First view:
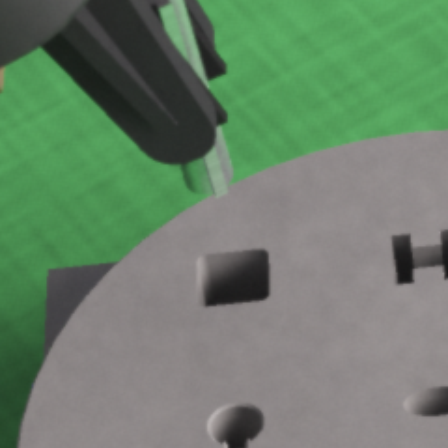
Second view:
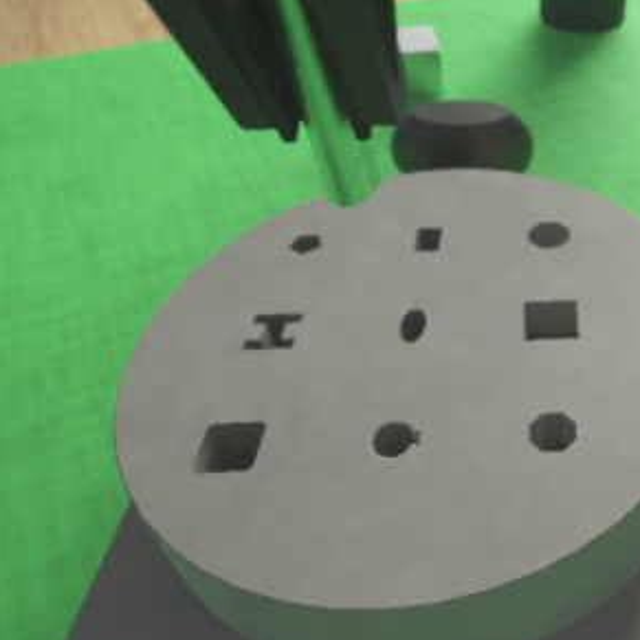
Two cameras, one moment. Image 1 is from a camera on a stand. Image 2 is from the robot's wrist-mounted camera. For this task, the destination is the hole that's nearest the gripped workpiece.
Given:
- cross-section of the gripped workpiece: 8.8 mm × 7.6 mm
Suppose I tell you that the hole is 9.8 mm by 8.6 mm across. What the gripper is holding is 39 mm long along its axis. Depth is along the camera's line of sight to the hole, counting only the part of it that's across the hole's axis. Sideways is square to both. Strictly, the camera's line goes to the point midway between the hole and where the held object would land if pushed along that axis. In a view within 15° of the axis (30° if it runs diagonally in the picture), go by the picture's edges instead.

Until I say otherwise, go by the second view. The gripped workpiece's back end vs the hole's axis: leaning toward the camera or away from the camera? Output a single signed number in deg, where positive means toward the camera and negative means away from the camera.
4
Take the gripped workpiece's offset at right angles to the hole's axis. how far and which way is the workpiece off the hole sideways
4.3 mm right
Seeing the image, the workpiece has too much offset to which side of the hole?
The right
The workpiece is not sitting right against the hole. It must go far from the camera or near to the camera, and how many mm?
Near to the camera, by 2.5 mm.
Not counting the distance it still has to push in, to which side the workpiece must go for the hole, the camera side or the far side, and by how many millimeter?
To the camera side, 2.5 mm.
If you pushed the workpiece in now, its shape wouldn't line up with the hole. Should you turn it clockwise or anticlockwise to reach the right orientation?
Turn it clockwise.
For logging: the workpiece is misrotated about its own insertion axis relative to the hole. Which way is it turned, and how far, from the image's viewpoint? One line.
counterclockwise 24 degrees
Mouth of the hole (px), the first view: (235, 424)
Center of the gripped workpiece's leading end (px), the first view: (209, 176)
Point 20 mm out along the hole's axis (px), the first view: (219, 343)
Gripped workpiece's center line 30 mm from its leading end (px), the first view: (165, 31)
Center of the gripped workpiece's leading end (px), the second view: (350, 192)
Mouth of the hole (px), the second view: (392, 439)
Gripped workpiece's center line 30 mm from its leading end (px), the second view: (299, 20)
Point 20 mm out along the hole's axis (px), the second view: (374, 376)
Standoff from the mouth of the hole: 60.7 mm
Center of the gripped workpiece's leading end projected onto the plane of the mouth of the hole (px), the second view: (410, 423)
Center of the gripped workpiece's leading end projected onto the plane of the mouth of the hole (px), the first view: (259, 436)
